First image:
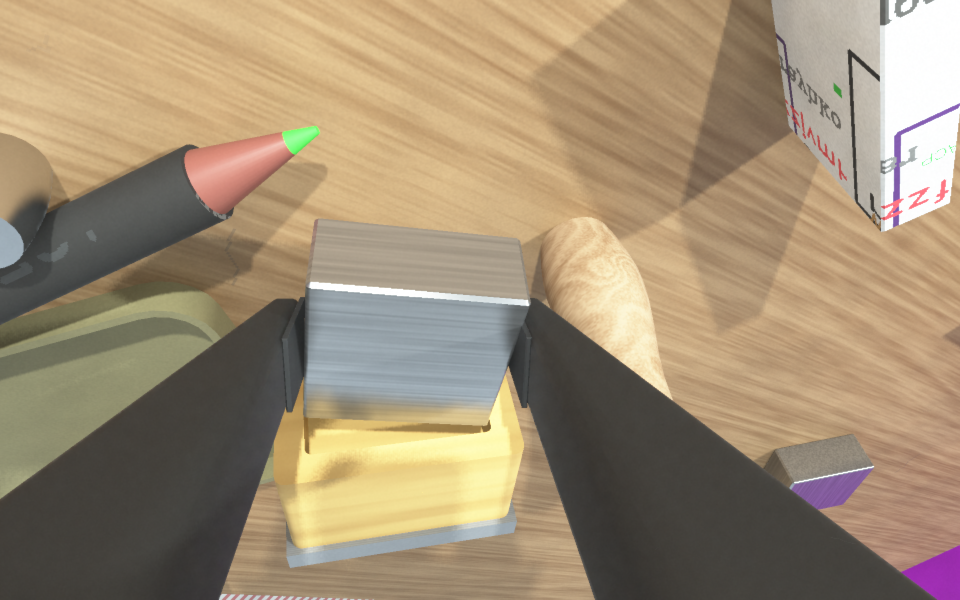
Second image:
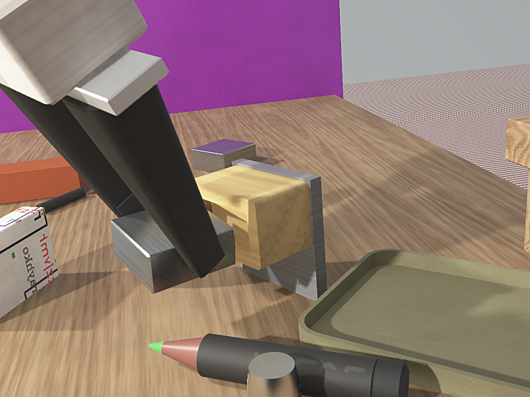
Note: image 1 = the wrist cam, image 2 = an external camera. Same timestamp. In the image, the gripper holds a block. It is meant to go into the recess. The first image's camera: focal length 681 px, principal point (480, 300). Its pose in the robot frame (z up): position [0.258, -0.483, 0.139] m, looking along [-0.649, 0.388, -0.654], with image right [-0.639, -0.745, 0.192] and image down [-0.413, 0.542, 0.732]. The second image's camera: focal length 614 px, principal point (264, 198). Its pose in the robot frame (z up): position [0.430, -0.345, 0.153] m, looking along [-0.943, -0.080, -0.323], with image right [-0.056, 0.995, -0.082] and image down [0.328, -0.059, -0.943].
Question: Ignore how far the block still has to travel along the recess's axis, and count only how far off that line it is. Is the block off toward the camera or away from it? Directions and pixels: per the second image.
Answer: away

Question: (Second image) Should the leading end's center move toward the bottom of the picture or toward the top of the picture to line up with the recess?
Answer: Up

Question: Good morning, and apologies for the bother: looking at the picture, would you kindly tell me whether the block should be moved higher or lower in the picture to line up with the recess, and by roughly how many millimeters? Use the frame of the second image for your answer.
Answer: Higher, by 1 mm

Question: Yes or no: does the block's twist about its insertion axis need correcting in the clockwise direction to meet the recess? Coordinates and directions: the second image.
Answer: No

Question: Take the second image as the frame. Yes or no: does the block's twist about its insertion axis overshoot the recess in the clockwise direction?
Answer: Yes

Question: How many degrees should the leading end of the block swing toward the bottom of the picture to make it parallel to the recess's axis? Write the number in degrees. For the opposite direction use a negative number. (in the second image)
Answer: -3

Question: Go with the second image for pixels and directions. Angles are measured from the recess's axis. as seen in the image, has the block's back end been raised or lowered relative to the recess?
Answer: it's been raised.

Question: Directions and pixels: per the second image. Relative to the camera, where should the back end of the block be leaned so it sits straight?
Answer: Toward the camera

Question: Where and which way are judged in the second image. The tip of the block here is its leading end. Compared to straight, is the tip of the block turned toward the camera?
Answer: Yes

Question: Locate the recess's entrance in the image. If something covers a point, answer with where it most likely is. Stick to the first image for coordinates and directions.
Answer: (396, 405)

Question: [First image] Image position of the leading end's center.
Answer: (397, 389)

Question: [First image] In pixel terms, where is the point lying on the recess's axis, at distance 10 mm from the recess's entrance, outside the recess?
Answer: (395, 381)

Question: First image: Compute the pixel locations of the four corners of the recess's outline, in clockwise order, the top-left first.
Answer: (302, 381), (476, 362), (492, 431), (304, 455)

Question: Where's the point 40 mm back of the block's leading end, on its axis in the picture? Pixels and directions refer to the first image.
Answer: (419, 268)

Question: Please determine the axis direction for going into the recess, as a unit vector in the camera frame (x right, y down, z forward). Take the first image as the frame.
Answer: [-0.08, 0.68, 0.73]

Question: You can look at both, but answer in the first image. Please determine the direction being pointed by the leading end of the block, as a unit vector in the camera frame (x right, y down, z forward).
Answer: [-0.19, 0.68, 0.70]

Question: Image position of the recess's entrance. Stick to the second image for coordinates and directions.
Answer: (219, 223)

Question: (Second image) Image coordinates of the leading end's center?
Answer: (212, 229)

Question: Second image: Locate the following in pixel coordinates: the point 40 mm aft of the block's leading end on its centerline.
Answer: (135, 254)

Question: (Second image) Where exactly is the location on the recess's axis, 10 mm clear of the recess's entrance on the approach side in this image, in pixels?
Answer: (203, 229)

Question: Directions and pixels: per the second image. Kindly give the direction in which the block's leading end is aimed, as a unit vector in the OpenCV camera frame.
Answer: [0.82, -0.25, 0.52]

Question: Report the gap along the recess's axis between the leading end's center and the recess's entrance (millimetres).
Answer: 4 mm

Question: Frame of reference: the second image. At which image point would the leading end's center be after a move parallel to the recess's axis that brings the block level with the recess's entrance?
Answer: (219, 226)

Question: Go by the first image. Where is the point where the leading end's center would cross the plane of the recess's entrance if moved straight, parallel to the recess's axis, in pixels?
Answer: (397, 399)

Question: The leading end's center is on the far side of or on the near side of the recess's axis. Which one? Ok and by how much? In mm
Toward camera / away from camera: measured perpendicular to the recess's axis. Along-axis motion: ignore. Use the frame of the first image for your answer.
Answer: Far side, 2 mm

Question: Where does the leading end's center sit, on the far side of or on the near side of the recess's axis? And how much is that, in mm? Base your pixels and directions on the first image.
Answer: Far side, 2 mm
